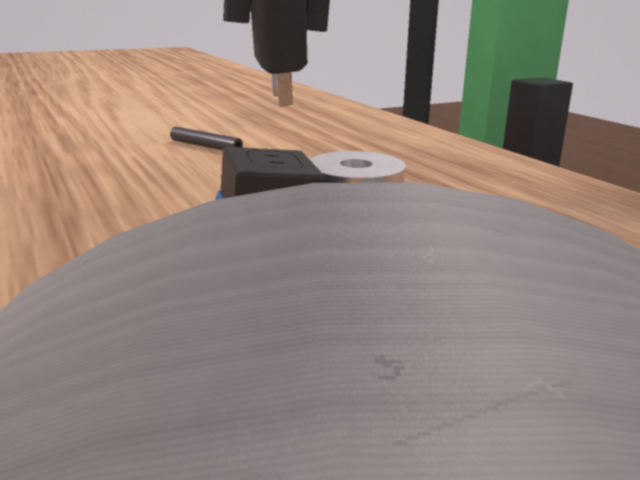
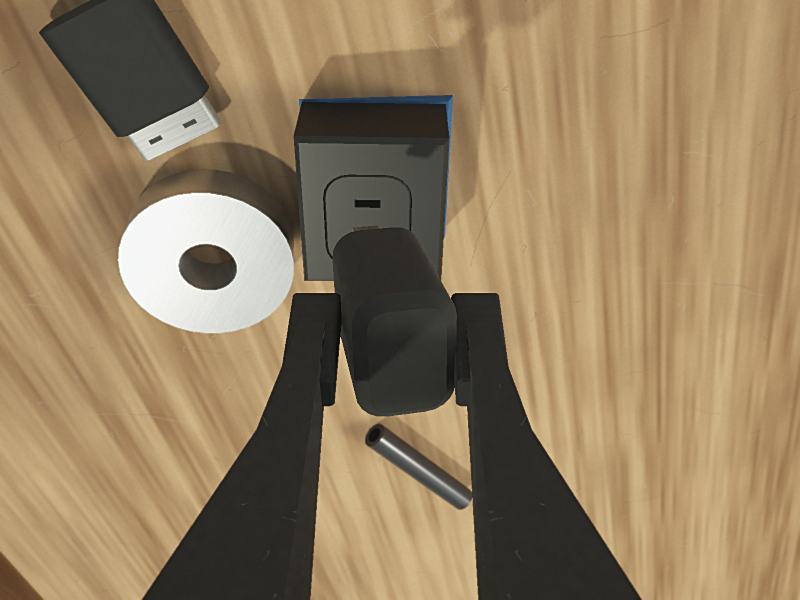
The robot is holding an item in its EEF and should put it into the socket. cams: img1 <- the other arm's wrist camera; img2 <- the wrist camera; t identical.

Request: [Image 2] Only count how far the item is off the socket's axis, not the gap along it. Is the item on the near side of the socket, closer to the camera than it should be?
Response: Yes

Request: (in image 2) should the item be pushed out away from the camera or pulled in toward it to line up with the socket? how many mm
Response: pushed out away from the camera, 10.1 mm

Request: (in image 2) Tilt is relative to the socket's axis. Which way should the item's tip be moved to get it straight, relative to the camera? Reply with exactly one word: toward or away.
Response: toward

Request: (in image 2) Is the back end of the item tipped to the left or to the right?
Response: right

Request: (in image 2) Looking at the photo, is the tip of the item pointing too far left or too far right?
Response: It's pointing too far left.
